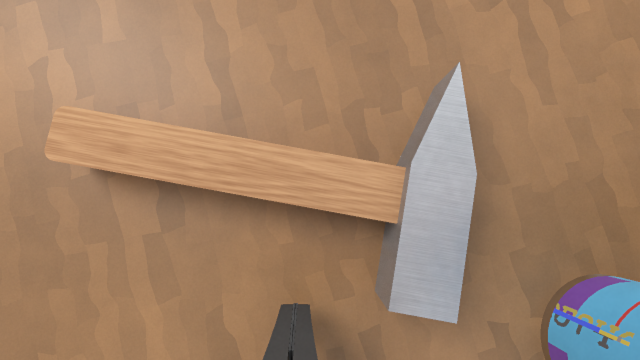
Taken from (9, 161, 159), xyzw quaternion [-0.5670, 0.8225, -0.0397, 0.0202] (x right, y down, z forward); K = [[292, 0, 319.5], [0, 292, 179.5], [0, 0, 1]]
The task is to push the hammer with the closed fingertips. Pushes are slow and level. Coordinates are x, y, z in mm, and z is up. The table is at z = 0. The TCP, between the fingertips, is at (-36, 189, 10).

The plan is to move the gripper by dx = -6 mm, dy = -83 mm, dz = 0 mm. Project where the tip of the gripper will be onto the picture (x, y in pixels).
(455, 260)

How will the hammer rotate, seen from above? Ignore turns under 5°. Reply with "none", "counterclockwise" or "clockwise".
counterclockwise

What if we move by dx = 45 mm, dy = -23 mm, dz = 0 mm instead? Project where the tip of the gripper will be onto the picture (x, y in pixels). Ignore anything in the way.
(307, 208)

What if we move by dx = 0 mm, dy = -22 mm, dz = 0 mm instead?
(337, 293)

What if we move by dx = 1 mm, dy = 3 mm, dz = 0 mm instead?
(289, 310)
